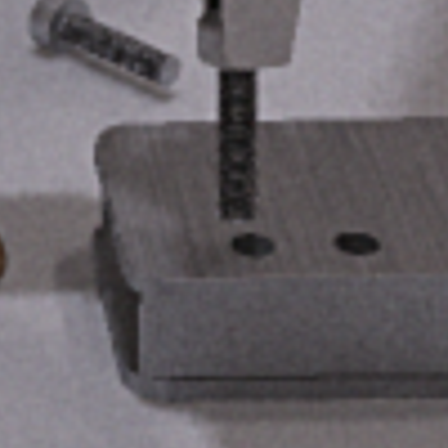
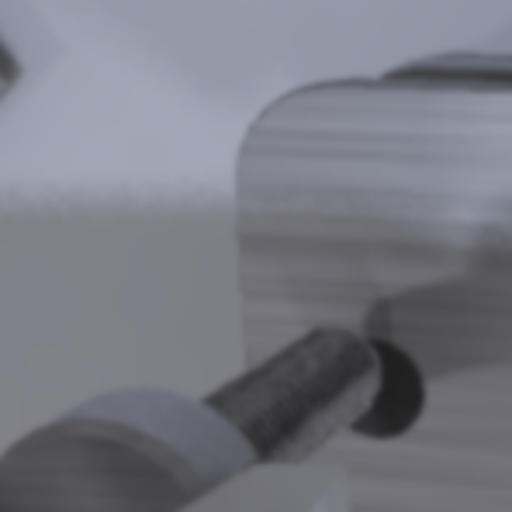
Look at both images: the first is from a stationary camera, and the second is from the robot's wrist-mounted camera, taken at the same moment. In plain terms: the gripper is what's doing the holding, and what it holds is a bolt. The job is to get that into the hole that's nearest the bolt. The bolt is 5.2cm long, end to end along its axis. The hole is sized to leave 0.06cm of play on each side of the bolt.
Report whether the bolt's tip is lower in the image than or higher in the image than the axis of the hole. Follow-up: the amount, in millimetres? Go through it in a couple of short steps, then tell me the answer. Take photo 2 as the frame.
Tip at [335, 370], hole at [375, 389]
Gap along the axis ≈ 8.6 mm
Pushed straight in, it lands at [369, 348]
Its miss has a component of 40.2 px toward the top of the picture
Scale that way ≈ 9.04 px/mm
Offset = 40.2 / 9.04 = 4.4 mm
So: 4.4 mm higher
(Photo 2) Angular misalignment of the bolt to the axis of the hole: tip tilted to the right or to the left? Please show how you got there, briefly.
Tip at [335, 370]
30 mm back along its center line: [218, 459]
If it were straight, that would be at [184, 468]
The difference has a component of 33.3 px to the right
At about 11.08 px/mm, that's 33.3 / 11.08 = 3.0 mm
Its rear end leans asin(3.0 / 30) = 6° that way, so its tip points to the left
So: left
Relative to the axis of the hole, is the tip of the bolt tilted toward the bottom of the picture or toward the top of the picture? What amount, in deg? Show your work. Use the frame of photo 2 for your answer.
Tip at [335, 370]
30 mm back along its center line: [218, 459]
If it were straight, that would be at [184, 468]
The difference has a component of 10.4 px toward the top of the picture
At about 11.38 px/mm, that's 10.4 / 11.38 = 0.9 mm
Its rear end leans asin(0.9 / 30) = 2° that way, so its tip points toward the bottom of the picture
So: 2° down
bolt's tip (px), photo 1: [237, 216]
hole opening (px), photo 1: [253, 245]
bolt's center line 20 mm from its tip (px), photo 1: [236, 140]
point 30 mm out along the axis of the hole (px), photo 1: [259, 138]
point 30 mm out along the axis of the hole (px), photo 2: [241, 483]
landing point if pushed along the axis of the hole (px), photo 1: [235, 246]
